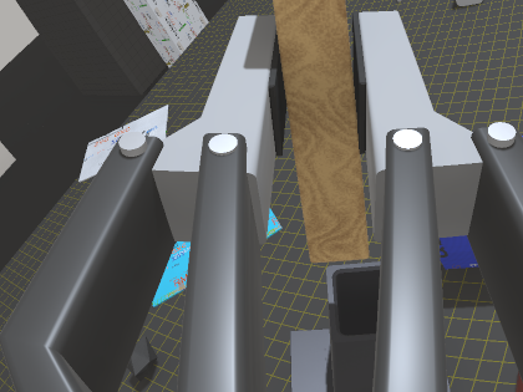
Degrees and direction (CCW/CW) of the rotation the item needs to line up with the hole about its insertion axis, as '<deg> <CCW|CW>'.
3 CCW
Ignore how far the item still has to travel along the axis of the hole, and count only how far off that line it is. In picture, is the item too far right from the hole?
No
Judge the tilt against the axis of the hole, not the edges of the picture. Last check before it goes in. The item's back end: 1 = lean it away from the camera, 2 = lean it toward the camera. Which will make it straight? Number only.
2
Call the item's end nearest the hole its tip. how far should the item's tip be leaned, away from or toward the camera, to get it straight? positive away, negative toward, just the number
+13°
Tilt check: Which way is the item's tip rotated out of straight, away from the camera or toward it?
The tip is rotated 13° toward the camera.
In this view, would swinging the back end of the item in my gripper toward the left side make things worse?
Yes
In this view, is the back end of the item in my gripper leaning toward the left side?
Yes
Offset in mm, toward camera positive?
1.8 mm
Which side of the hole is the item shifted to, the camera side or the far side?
The camera side, 1.8 mm.
